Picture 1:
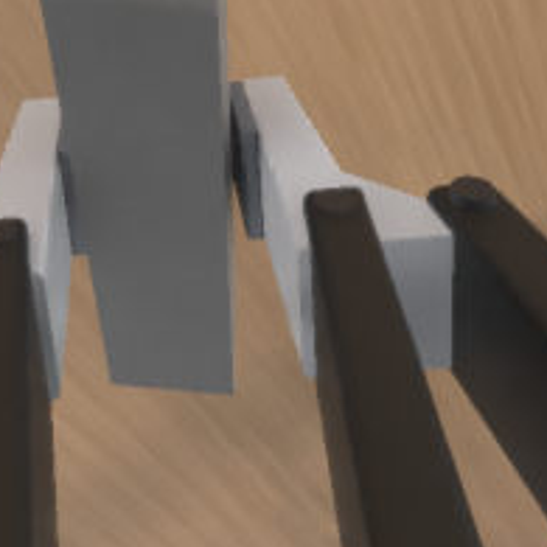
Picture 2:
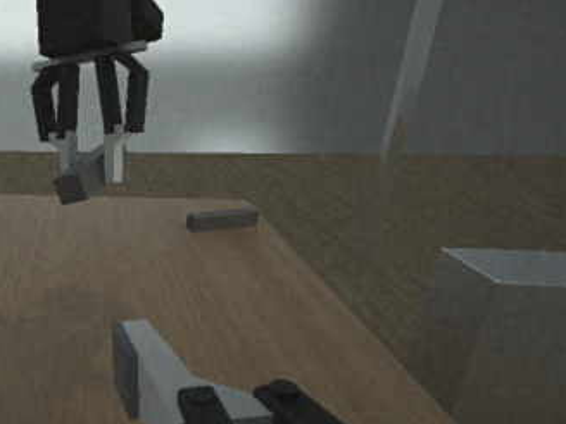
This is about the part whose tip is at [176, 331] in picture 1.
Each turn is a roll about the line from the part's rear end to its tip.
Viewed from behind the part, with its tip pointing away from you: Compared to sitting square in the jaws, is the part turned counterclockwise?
no
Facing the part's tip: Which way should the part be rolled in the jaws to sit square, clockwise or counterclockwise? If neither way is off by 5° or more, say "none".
clockwise
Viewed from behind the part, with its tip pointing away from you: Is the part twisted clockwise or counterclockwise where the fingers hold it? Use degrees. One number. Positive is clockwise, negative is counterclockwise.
10
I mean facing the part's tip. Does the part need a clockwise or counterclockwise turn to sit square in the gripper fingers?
clockwise
